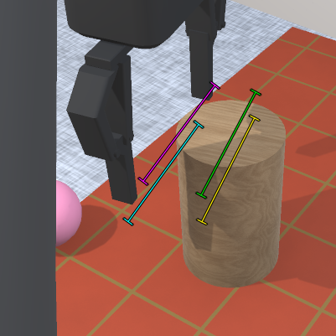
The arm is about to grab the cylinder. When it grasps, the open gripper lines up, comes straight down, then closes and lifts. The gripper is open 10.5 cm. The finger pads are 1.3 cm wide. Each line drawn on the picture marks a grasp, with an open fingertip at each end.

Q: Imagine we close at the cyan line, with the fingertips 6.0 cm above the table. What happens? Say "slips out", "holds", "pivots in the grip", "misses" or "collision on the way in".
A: misses
